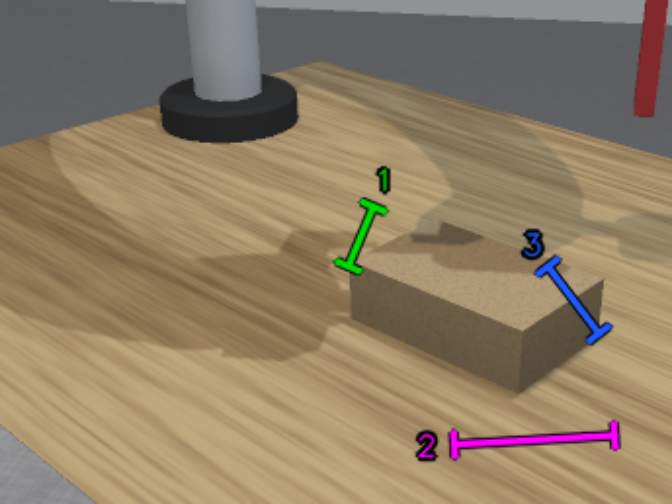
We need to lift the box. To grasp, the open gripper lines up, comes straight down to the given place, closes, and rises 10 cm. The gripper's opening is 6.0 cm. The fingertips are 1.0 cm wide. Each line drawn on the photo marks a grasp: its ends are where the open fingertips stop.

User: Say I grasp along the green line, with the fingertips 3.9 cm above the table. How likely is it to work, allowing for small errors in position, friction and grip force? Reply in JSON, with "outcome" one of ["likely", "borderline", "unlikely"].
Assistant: {"outcome": "unlikely"}
